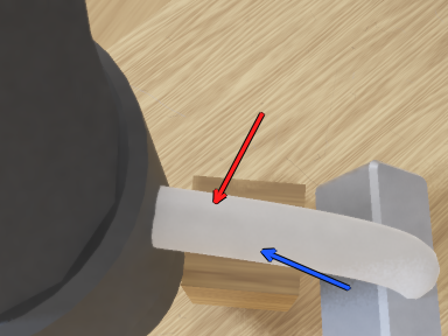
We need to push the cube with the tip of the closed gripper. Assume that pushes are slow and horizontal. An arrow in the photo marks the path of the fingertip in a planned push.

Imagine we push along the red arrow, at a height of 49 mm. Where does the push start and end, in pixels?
From [261, 114] to [215, 201]

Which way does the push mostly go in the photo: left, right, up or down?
down

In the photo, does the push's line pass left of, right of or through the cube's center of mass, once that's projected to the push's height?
Left of it

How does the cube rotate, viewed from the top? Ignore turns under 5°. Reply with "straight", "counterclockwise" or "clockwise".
counterclockwise
